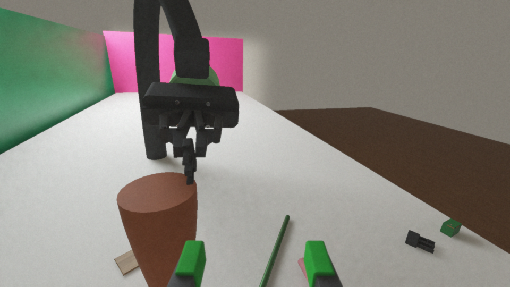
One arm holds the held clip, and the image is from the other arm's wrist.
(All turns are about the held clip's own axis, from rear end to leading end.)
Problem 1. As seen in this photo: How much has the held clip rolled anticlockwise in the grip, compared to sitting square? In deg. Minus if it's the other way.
7
